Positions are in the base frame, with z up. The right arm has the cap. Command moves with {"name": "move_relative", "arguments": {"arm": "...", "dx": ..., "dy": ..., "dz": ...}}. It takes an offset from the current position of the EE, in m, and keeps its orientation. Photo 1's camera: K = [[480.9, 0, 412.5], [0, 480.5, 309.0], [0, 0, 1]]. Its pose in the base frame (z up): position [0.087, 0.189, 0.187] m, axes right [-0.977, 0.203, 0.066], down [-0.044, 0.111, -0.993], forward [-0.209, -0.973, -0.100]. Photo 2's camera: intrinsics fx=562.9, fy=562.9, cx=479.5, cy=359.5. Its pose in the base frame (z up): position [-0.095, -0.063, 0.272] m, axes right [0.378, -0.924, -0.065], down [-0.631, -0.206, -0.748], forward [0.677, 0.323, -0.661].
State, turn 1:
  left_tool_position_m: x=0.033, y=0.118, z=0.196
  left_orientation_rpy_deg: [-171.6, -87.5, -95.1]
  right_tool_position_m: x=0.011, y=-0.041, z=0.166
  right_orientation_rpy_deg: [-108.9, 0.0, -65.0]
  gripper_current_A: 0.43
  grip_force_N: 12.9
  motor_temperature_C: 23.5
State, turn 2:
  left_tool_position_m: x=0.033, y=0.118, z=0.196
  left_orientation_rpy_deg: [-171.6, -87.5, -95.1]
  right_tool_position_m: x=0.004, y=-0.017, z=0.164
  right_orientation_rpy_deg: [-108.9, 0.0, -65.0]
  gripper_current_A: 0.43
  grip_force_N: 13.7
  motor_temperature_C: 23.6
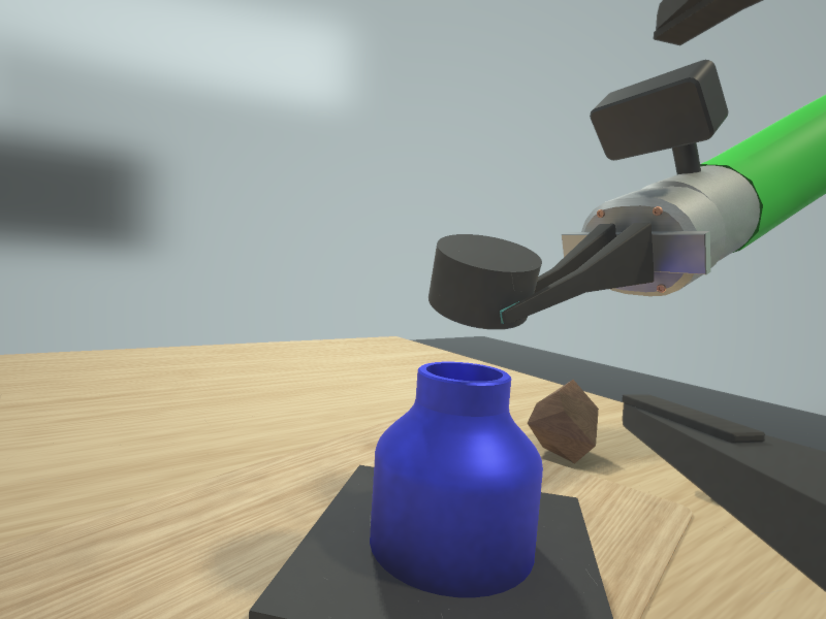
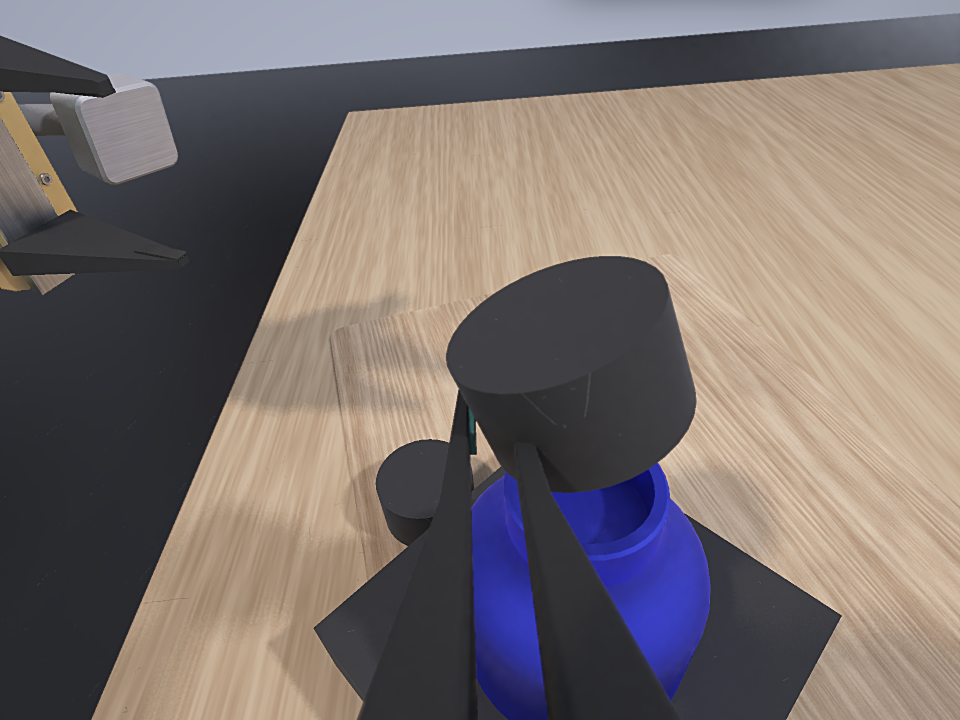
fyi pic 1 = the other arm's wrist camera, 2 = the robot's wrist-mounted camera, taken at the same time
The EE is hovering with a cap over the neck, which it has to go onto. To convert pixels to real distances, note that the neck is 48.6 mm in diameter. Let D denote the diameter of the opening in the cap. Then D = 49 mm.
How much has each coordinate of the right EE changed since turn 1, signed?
x=-0.007, y=0.024, z=-0.002
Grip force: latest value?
13.7 N
